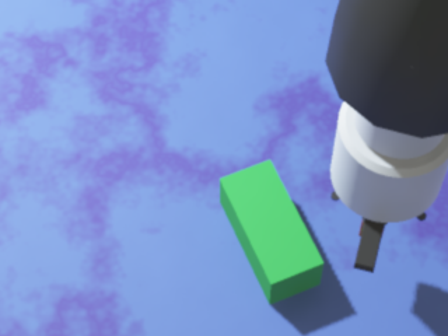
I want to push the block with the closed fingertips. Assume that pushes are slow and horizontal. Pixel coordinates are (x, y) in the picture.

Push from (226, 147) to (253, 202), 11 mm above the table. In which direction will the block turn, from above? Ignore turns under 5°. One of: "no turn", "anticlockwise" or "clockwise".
no turn
